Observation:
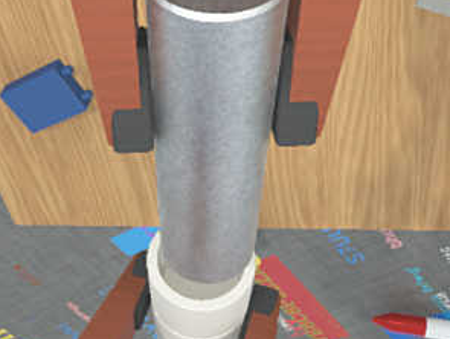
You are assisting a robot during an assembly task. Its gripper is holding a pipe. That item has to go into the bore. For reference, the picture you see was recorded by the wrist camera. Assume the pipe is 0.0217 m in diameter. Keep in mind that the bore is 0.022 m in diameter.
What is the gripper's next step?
Swing the pipe's tail end 7° toward the viewer, pivoting on its tip. Move the pipe 1.3 mm to the left and 1.3 mm away from the viewer. Then push it straight in.
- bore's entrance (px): (201, 258)
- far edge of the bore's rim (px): (203, 219)
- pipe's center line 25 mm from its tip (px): (209, 174)
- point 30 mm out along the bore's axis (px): (203, 196)
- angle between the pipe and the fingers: 17°
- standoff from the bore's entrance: 11.5 mm
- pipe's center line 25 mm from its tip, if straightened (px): (210, 186)
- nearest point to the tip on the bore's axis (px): (202, 237)
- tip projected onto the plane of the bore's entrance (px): (206, 263)
